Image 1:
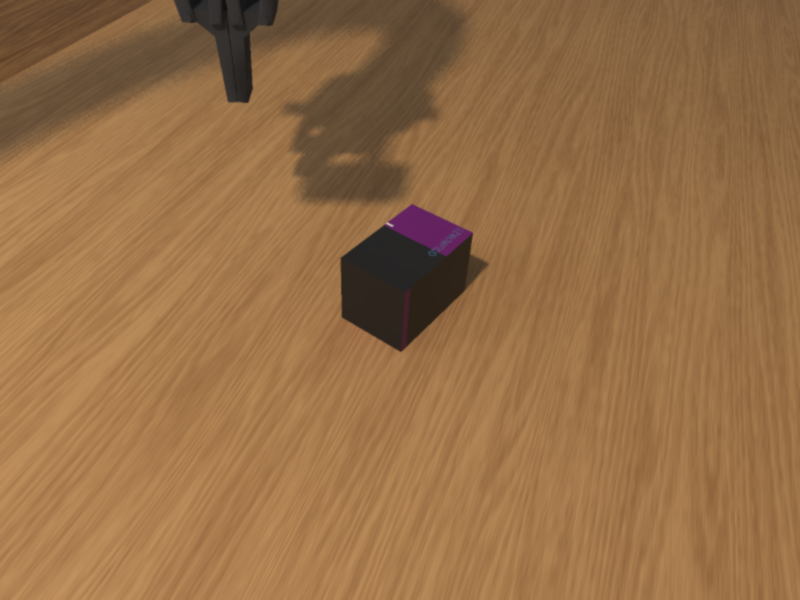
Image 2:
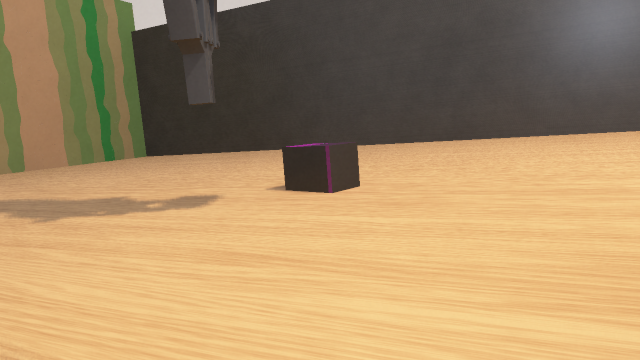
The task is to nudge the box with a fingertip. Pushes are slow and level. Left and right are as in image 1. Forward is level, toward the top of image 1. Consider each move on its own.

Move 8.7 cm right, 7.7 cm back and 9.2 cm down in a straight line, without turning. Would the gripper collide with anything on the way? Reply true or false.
true

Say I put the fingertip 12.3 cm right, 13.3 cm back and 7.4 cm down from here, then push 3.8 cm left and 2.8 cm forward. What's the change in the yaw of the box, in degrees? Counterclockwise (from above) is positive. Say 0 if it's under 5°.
-33

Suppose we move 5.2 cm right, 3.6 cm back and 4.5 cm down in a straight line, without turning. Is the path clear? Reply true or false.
true

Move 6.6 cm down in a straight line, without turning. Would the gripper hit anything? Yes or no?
No

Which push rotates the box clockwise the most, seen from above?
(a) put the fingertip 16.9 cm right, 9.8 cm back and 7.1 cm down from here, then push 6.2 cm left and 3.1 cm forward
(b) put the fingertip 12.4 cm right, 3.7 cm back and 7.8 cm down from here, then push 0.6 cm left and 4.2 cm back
(b)

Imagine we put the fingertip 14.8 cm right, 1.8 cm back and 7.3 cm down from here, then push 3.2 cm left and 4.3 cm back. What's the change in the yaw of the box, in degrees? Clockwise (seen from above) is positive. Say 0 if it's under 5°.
0

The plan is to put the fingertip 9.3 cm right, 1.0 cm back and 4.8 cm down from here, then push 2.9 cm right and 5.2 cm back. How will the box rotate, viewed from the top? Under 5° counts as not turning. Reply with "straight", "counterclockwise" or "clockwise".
clockwise

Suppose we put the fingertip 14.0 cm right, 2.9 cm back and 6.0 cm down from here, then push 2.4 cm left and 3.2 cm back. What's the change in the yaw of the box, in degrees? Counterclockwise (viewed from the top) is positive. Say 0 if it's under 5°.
0

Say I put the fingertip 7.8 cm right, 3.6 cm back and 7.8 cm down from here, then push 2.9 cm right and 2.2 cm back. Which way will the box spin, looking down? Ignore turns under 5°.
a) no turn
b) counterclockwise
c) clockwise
c
